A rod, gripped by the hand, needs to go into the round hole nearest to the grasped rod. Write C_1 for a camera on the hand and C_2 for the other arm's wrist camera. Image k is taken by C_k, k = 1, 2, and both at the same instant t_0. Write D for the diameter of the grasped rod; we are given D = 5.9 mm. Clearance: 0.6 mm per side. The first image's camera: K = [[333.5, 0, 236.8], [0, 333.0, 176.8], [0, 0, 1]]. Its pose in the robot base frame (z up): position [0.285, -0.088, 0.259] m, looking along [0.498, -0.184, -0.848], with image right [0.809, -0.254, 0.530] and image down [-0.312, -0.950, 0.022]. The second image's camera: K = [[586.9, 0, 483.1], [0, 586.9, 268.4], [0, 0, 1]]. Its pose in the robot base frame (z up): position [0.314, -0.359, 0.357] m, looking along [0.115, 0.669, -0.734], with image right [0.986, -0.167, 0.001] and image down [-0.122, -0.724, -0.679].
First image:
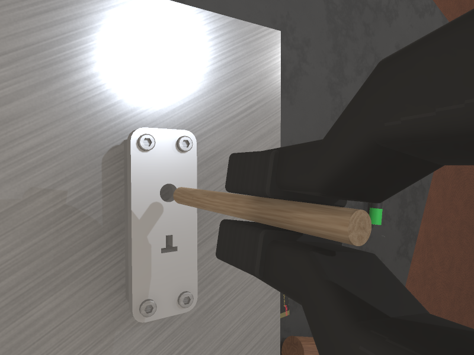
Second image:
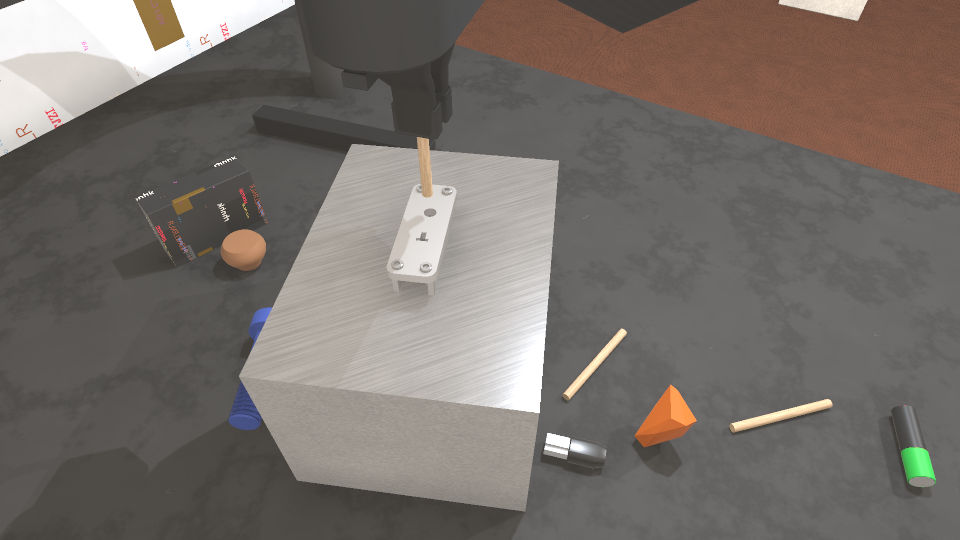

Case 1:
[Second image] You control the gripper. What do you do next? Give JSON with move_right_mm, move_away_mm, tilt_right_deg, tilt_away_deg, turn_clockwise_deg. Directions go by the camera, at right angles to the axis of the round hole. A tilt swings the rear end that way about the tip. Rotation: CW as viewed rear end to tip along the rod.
{"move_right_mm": 0.5, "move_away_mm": -0.1, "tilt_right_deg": 0, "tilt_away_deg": 0, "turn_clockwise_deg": 0}

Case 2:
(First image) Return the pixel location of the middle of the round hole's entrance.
(168, 192)

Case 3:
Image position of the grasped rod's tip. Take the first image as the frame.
(181, 195)

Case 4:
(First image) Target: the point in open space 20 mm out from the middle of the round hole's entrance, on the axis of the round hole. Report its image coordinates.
(190, 196)

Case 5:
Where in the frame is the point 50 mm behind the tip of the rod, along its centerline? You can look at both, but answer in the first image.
(269, 211)

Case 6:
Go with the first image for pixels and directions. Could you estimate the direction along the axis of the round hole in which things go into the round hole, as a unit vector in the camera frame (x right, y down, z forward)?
[-0.53, -0.02, 0.85]

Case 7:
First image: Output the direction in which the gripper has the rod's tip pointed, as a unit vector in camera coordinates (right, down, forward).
[-0.53, -0.02, 0.85]

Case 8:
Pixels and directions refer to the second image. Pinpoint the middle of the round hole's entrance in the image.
(430, 212)

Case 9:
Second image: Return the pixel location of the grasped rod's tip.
(427, 194)

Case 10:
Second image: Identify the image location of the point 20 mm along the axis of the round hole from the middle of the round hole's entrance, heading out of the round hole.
(427, 184)

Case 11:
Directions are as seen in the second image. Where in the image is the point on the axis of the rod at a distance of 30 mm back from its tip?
(423, 148)

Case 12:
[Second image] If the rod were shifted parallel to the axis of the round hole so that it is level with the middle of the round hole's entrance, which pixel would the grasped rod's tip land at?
(429, 212)

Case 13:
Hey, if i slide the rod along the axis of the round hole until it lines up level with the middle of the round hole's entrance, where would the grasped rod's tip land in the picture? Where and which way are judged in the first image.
(167, 193)

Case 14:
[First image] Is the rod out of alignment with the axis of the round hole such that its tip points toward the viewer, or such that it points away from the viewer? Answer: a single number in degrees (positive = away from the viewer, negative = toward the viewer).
0
